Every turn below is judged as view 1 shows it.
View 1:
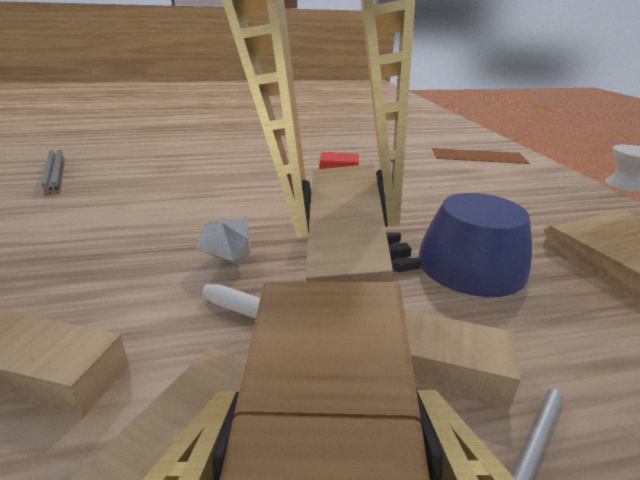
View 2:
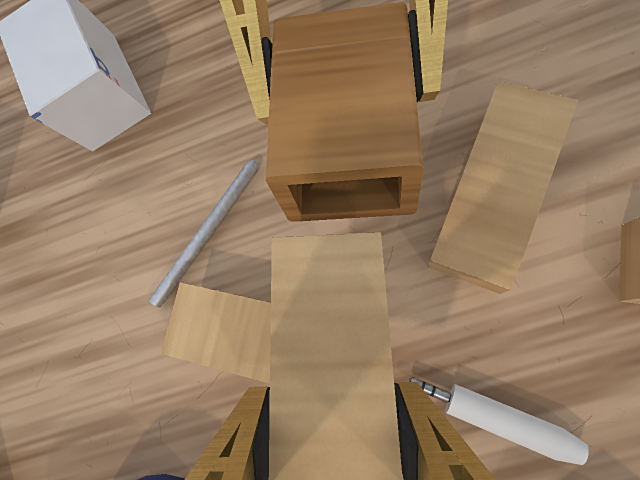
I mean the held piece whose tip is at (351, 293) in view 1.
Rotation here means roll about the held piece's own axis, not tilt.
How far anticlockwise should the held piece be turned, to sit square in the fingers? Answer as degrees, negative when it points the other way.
2

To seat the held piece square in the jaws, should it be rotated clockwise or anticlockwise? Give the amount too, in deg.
2 degrees anticlockwise
